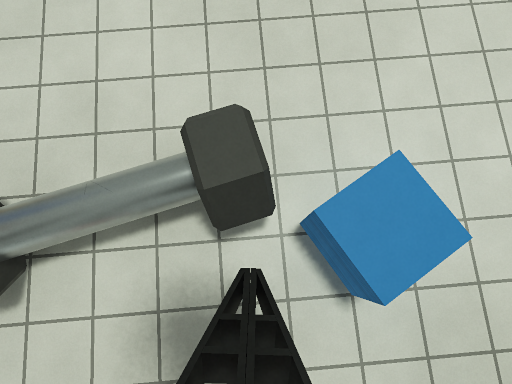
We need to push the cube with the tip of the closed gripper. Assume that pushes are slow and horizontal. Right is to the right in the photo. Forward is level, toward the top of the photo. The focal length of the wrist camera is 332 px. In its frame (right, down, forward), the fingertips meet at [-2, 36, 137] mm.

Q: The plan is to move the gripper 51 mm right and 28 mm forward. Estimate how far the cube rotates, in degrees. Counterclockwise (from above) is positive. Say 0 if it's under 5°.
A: -24

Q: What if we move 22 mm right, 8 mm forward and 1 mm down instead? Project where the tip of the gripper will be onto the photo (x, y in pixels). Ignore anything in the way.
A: [303, 260]

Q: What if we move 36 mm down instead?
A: [251, 276]

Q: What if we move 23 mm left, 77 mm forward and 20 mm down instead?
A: [207, 125]

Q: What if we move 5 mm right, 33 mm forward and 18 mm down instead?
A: [260, 208]

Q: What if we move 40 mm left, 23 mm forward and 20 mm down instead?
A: [168, 228]

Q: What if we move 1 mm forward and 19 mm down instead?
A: [251, 274]
